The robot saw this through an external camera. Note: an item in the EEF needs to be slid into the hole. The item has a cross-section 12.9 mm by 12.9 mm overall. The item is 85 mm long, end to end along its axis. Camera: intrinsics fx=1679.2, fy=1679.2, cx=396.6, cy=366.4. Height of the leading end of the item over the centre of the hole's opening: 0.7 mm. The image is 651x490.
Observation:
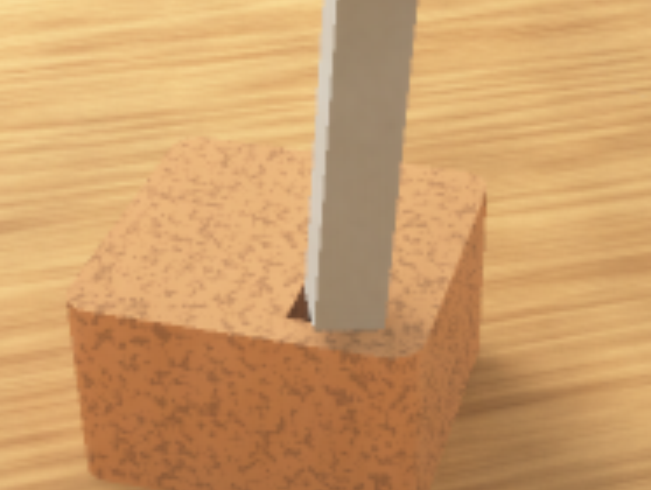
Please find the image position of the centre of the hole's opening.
[330, 303]
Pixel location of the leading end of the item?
[343, 312]
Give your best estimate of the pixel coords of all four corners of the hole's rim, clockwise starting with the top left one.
[305, 279], [373, 289], [355, 328], [285, 318]
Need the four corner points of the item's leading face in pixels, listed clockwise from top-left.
[308, 295], [370, 293], [380, 329], [316, 331]
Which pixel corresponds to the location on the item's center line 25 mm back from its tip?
[353, 194]
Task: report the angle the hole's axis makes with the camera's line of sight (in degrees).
56°
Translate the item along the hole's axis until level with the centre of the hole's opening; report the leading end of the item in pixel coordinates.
[344, 315]
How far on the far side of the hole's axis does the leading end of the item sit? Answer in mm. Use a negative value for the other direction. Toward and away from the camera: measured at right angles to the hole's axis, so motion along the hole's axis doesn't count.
-3.8
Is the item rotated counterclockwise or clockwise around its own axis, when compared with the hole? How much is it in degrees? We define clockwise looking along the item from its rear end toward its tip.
counterclockwise, 24°
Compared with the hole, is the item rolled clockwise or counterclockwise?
counterclockwise
